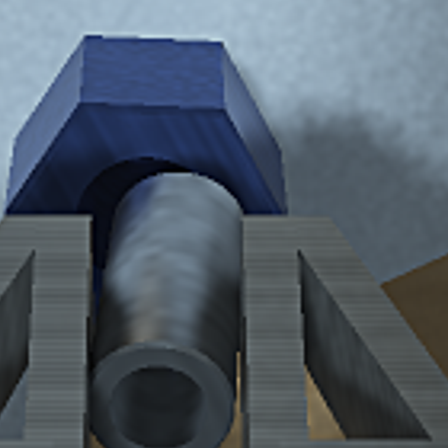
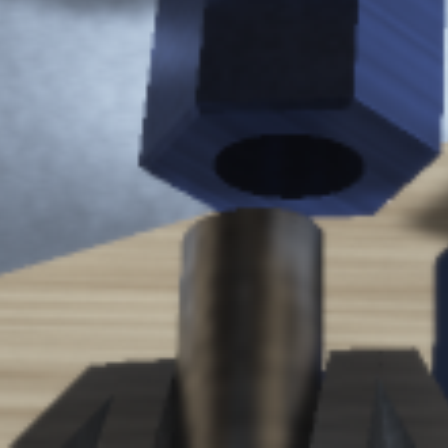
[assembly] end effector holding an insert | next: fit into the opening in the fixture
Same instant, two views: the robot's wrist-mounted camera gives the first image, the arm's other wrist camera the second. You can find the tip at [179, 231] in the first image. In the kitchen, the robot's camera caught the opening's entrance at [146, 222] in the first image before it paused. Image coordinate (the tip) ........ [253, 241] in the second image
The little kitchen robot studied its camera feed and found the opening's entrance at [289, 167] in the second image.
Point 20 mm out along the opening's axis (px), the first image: [143, 407]
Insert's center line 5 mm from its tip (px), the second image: [250, 338]
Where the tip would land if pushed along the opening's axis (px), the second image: [258, 177]
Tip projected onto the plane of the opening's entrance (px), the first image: [179, 204]
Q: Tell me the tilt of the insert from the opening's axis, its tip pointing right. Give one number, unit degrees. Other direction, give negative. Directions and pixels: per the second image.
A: -3
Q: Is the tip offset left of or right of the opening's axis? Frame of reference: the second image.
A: Left
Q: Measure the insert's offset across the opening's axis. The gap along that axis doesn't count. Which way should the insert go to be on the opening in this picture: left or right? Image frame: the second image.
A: right
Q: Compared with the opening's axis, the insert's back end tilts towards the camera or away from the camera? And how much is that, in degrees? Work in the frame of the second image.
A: 4° towards
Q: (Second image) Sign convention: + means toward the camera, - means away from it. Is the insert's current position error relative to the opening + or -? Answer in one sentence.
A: The error is -.
